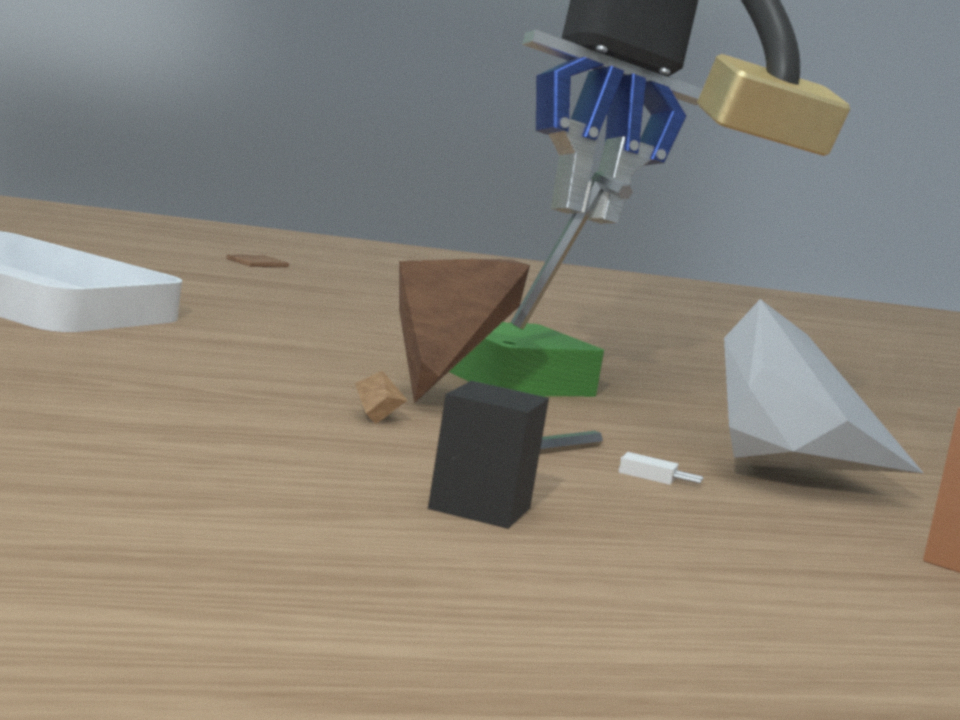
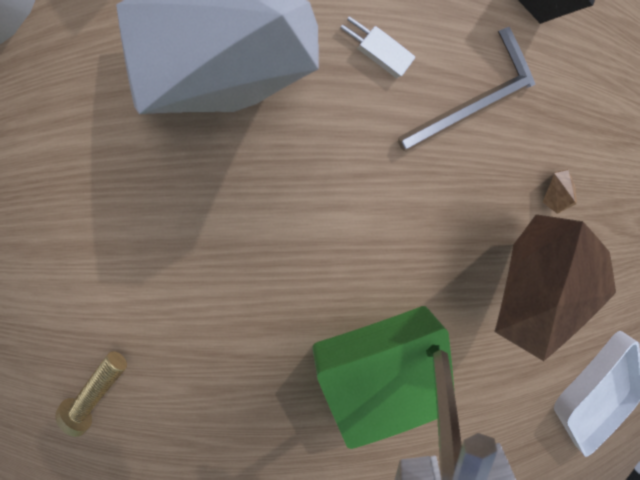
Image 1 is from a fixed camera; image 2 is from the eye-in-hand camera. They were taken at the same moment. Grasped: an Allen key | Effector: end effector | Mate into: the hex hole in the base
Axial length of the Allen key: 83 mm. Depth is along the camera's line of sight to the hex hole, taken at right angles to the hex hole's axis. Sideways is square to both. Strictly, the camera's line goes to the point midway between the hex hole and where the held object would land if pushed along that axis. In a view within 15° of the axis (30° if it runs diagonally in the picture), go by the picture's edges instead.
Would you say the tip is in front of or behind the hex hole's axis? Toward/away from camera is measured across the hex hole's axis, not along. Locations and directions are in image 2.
In front
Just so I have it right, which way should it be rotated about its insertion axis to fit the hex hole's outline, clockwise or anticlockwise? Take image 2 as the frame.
Anticlockwise
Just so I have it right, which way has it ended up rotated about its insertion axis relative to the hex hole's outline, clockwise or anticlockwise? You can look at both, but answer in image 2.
Clockwise
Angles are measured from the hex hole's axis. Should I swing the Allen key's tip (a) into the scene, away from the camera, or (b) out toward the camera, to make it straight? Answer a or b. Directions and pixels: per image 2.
b
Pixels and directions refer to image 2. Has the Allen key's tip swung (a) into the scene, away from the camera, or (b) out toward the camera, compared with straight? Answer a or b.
a
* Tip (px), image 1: [516, 326]
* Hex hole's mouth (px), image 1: [509, 342]
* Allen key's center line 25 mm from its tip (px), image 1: [543, 280]
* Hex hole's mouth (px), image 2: [433, 350]
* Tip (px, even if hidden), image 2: [440, 356]
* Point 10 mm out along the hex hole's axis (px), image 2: [442, 363]
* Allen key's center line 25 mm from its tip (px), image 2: [444, 391]
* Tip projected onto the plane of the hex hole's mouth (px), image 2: [432, 345]
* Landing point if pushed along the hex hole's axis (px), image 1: [513, 344]
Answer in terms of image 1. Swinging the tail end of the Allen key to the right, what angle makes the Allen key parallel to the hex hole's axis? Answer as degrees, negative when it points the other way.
-20.6
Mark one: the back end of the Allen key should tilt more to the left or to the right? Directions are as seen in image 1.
left
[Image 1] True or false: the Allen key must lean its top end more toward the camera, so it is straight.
True
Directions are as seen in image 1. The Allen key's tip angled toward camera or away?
toward
